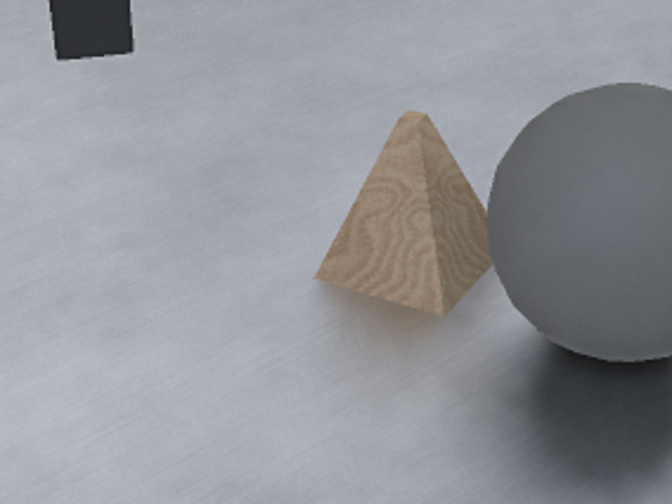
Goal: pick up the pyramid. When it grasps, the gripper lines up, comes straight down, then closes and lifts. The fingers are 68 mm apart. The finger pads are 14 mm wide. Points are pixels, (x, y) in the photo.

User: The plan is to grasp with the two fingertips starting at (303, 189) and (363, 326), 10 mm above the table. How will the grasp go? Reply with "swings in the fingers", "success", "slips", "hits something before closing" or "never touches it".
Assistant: slips
